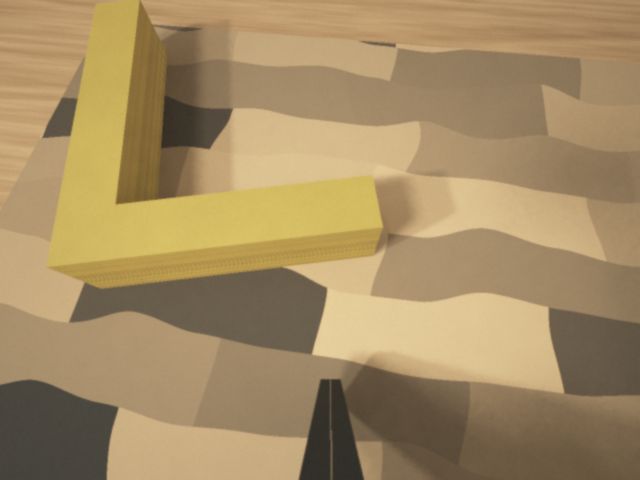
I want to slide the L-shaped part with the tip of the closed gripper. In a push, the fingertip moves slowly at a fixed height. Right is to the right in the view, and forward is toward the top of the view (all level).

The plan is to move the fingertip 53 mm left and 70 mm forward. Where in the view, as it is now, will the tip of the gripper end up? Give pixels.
(207, 218)

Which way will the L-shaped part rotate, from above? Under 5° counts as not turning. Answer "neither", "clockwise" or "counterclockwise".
neither

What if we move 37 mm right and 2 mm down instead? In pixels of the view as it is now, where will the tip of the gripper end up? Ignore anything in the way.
(434, 392)
